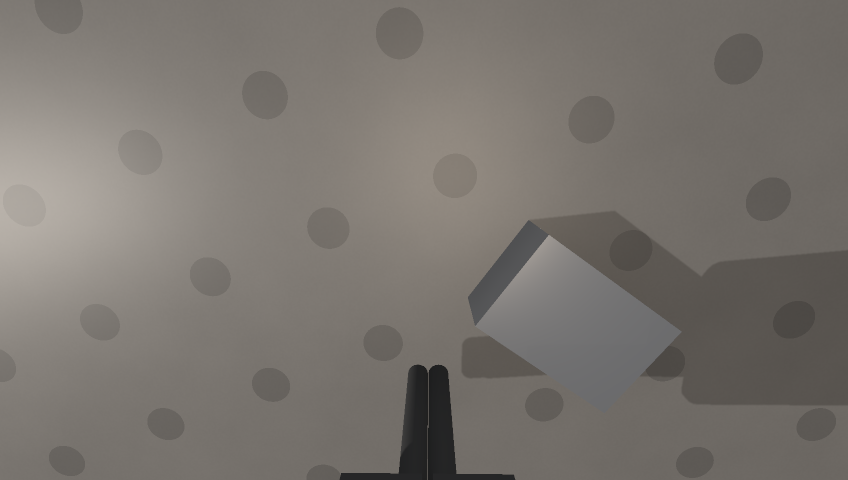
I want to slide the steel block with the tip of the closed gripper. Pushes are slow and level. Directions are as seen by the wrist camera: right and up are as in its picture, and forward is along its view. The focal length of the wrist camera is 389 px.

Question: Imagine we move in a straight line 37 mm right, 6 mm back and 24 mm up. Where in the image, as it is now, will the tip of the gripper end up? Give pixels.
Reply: [549, 314]

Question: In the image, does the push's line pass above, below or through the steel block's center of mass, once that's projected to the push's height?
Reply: Above it

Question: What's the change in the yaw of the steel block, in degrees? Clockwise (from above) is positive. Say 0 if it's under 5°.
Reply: 28
